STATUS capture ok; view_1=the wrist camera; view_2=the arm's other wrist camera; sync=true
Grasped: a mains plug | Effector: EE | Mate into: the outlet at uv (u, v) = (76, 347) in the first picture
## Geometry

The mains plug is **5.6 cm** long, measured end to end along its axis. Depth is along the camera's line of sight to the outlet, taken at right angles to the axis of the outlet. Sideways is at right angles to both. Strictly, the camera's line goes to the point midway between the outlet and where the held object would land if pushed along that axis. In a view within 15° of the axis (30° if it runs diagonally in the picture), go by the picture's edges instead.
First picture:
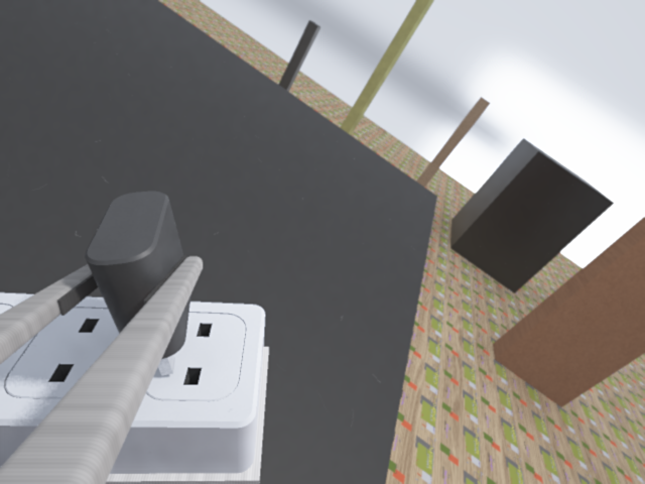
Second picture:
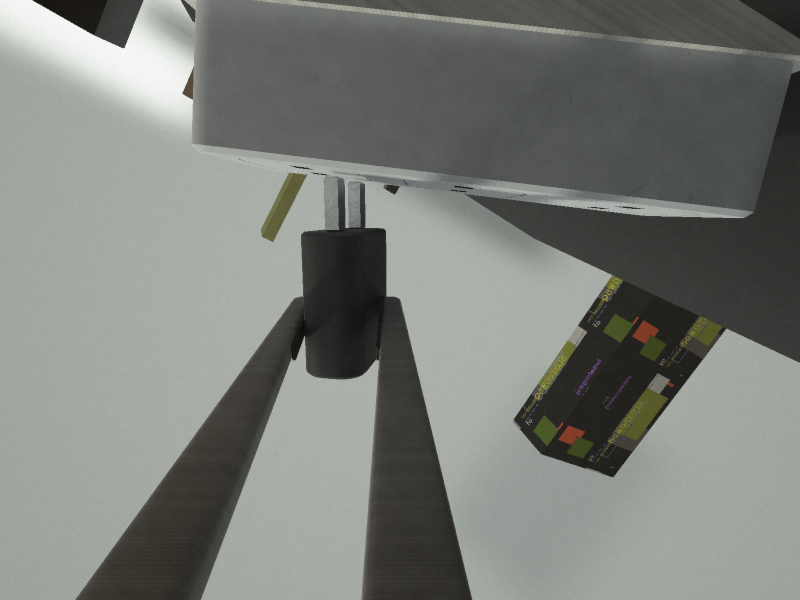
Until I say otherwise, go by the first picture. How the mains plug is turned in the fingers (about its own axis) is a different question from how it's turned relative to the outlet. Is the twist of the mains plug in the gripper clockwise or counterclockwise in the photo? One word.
counterclockwise

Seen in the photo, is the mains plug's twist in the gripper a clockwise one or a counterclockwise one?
It's a counterclockwise twist.

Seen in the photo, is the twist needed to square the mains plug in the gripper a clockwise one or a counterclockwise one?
It's a clockwise twist.

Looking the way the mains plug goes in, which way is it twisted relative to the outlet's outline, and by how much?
Counterclockwise, 8°

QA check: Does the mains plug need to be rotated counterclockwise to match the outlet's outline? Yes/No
No

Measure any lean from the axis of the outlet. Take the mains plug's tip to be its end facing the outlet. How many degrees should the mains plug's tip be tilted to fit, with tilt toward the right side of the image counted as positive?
-6°

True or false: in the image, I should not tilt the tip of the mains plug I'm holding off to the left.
False

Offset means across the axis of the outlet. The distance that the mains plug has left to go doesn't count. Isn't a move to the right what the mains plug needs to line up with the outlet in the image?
No

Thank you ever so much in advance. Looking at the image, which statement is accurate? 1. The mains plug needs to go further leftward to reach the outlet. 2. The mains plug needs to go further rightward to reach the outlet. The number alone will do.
1
